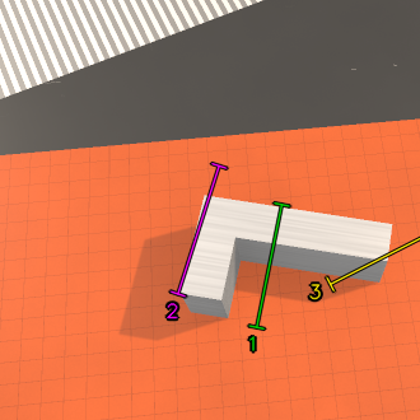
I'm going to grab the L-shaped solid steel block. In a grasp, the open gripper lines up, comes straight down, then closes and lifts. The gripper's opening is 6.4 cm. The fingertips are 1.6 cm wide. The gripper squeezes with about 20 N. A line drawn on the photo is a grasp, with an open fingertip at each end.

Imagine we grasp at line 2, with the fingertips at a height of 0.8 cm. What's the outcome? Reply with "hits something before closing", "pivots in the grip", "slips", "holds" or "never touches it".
hits something before closing
